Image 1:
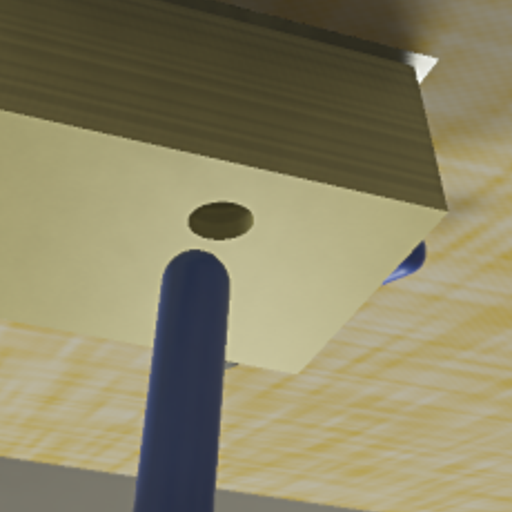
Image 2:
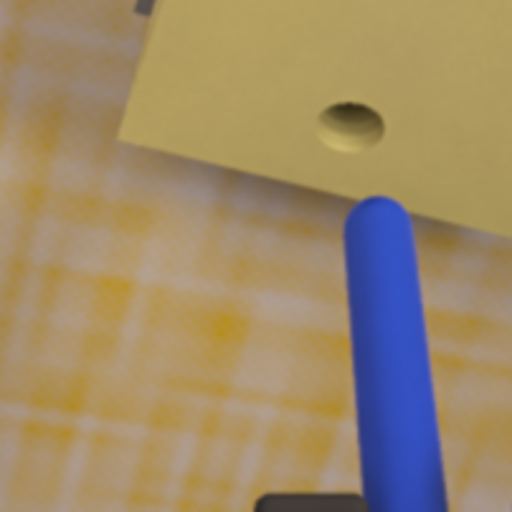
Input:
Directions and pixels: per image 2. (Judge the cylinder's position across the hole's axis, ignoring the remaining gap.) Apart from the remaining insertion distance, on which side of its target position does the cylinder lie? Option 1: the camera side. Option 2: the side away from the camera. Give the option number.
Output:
2
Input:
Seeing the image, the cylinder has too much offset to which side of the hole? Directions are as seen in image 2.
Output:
The right
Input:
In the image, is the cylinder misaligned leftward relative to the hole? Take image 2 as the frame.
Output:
No
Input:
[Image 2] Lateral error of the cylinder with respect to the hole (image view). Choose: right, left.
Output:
Right
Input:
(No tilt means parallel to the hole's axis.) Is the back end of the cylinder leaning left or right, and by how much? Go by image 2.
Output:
Right, 7°
